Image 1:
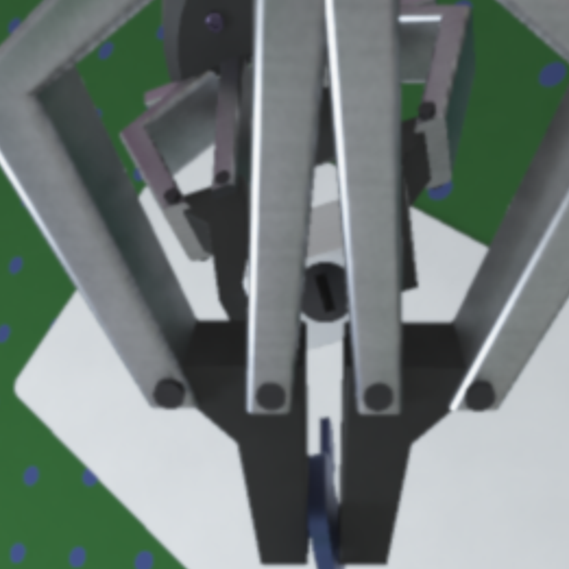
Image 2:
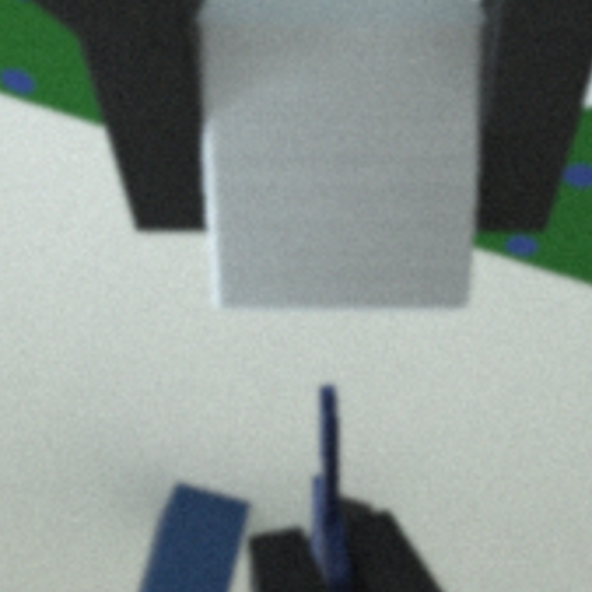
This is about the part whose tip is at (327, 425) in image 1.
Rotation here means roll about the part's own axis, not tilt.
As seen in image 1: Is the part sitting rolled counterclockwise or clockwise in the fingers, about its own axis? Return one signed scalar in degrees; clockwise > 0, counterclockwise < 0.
-10
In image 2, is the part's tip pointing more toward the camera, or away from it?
toward
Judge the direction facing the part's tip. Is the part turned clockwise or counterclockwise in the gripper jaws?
clockwise
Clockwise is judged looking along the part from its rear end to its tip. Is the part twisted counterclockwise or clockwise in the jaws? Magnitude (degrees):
counterclockwise, 10°
